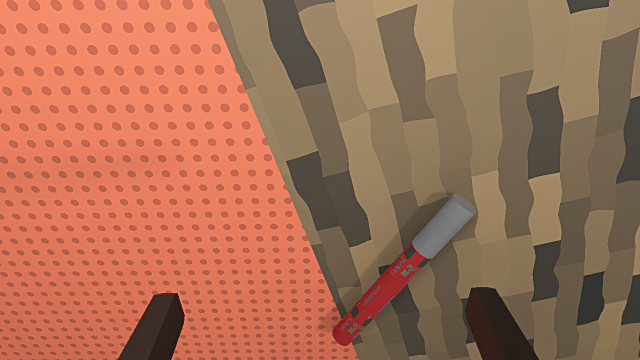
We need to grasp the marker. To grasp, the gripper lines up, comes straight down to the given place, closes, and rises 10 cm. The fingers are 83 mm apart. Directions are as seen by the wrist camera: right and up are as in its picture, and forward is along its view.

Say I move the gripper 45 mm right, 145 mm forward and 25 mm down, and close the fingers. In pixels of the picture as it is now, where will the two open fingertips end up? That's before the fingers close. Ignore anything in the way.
(326, 269) and (449, 267)

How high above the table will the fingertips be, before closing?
4 mm

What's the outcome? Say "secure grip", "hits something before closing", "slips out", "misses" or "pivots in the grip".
secure grip

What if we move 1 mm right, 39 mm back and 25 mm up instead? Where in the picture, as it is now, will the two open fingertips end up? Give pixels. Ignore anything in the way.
(111, 239) and (556, 230)
